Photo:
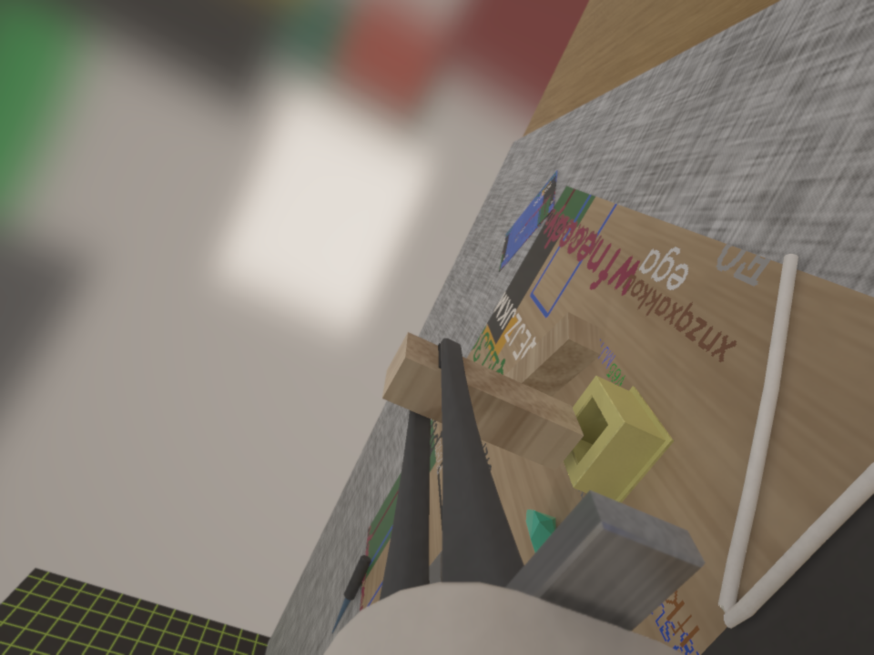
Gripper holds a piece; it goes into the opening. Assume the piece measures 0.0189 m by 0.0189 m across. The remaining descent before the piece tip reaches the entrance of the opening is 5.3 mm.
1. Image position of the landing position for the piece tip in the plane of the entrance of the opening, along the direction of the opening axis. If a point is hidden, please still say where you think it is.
(574, 442)
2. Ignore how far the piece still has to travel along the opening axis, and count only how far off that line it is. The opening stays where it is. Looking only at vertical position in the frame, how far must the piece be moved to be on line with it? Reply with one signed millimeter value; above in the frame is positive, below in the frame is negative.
+6.3 mm
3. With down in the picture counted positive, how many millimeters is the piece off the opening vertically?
6.3 mm
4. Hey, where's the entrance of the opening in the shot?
(584, 428)
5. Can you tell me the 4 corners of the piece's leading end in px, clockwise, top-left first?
(571, 405), (583, 435), (555, 470), (545, 438)
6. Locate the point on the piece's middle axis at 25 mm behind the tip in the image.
(508, 413)
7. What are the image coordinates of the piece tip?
(563, 437)
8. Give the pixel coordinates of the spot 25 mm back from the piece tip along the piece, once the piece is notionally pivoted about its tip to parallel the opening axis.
(508, 413)
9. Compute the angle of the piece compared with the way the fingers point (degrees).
90
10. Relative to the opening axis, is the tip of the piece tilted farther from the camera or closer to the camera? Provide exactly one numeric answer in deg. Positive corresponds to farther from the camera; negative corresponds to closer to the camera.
0
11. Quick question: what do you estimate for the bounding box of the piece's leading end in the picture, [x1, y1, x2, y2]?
[545, 405, 583, 470]
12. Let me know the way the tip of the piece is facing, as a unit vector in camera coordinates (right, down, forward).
[0.89, 0.41, 0.21]
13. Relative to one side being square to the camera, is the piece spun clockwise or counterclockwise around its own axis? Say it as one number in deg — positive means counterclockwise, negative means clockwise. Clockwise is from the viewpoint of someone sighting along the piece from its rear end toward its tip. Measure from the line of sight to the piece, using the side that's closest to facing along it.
-30
